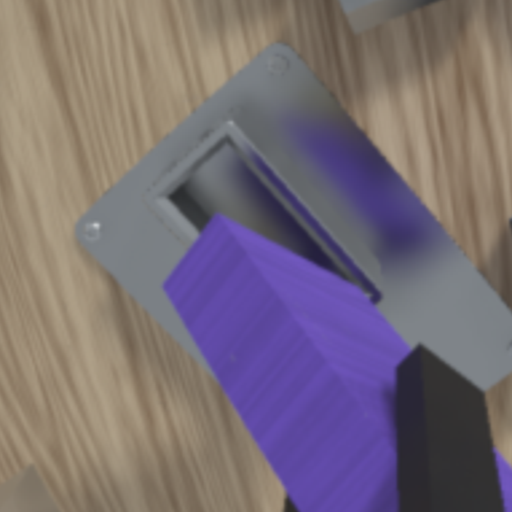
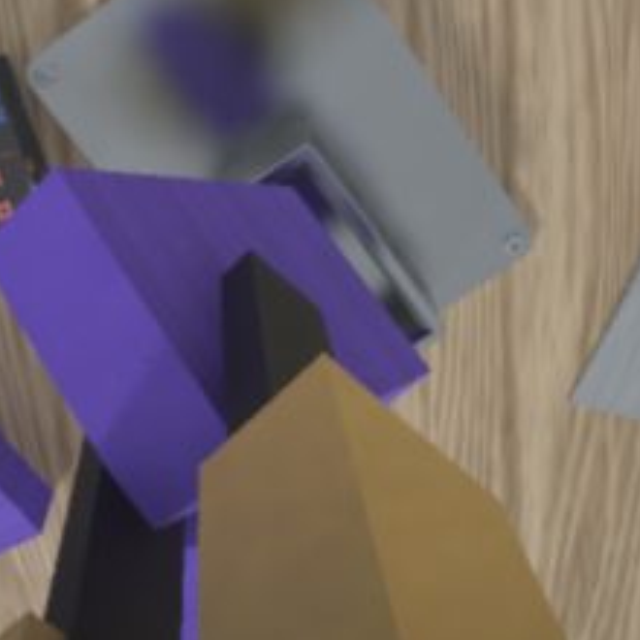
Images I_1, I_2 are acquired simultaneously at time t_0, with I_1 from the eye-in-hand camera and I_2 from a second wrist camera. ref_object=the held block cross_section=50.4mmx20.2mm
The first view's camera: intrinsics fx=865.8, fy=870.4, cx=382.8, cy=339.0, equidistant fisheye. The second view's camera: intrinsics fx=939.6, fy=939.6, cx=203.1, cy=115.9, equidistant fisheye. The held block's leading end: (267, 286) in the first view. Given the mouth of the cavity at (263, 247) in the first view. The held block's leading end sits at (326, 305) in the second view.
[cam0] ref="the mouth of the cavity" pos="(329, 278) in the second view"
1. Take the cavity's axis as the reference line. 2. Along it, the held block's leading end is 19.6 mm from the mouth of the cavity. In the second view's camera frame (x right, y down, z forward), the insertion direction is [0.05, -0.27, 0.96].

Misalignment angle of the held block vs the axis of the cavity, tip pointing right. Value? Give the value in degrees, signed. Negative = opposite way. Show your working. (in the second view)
Tip at (326, 305)
50 mm back along its center line: (210, 328)
If it were straight, that would be at (347, 439)
The difference has a component of 117.1 px left
At about 5.96 px/mm, that's 117.1 / 5.96 = 19.6 mm
Its back end leans asin(19.6 / 50) = 23° that way, so its tip points right
Answer: +23

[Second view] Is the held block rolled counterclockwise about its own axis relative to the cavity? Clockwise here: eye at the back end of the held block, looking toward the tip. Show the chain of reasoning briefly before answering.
Across its tip, its midline runs from (260, 215) to (395, 399)
Matched to the cavity, that would run from (273, 205) to (381, 408)
So it's rolled about 9° counterclockwise
Answer: yes

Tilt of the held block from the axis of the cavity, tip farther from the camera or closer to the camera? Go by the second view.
farther

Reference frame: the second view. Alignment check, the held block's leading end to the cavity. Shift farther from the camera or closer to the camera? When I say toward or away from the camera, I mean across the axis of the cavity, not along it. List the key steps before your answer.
The second view: tip at (326, 305), cavity at (329, 278)
The first view: tip at (267, 286), cavity at (263, 247)
Let g be the gap along the axis, d the offset away from the second view's camera, and s the offset to the right in the second view
s ≈ -1.6 mm
In the second view it looks 5.6 mm out along the axis: 0.44 g + 0.9 d + 0.01 s = 5.6
In the first view it looks 8.5 mm out along the axis: 0.34 g - 0.81 d + 0.48 s = 8.5
Solving: g = 19.5 mm, d = -3.3 mm
Answer: farther

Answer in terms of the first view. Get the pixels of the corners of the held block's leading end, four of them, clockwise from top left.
(216, 212), (359, 288), (309, 347), (161, 285)

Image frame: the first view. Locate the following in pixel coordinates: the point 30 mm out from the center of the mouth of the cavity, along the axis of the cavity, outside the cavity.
(252, 292)

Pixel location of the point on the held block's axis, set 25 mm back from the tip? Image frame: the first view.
(317, 355)

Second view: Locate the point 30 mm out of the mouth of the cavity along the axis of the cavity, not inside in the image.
(340, 340)

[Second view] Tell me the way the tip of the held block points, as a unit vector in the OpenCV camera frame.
[0.51, 0.10, 0.86]

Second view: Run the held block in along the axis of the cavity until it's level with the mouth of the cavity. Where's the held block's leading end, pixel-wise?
(320, 267)

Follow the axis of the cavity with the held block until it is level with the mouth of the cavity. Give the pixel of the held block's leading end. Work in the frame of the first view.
(273, 258)
